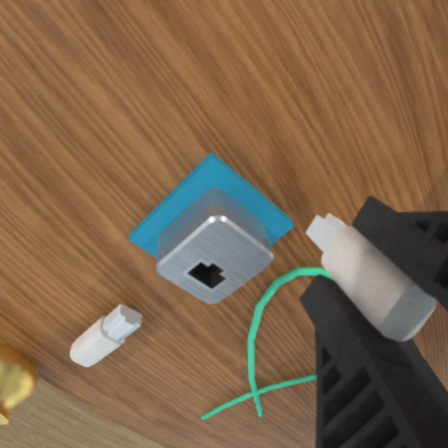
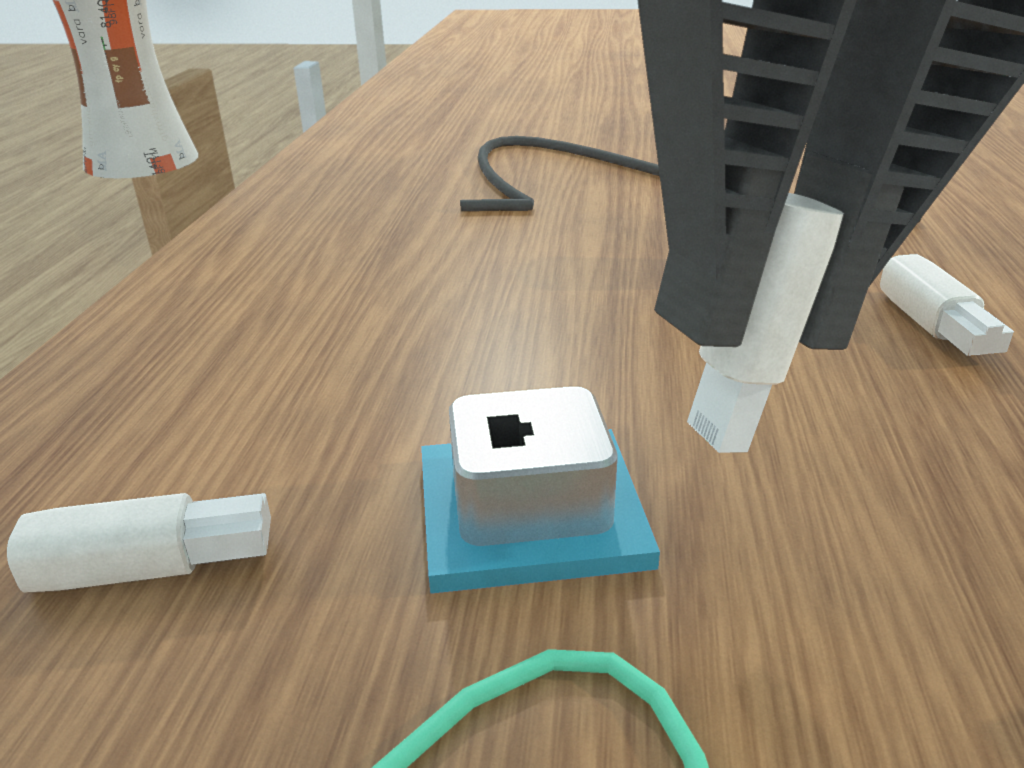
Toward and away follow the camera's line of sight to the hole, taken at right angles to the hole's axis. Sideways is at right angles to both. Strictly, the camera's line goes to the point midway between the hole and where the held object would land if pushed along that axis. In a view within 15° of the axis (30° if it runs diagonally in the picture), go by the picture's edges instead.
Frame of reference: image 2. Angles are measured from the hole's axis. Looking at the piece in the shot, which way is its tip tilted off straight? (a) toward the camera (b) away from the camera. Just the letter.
a
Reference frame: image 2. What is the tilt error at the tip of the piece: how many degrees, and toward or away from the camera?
8.4° toward the camera
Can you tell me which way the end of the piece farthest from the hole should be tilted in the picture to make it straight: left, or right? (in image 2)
Left
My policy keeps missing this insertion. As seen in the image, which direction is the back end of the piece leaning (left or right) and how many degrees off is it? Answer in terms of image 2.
Right, 11.6 degrees
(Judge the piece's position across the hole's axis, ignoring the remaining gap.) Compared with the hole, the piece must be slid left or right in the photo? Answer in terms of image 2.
Left
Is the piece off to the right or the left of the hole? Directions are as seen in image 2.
It's off to the right.
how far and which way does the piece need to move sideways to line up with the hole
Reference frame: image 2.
41.5 mm left
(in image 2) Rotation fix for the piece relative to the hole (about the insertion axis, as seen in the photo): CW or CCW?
CW
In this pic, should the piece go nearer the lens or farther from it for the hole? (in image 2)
Farther
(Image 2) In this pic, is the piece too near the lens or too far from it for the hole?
Too near
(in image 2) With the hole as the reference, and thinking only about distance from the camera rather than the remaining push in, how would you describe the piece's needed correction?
Further from the camera
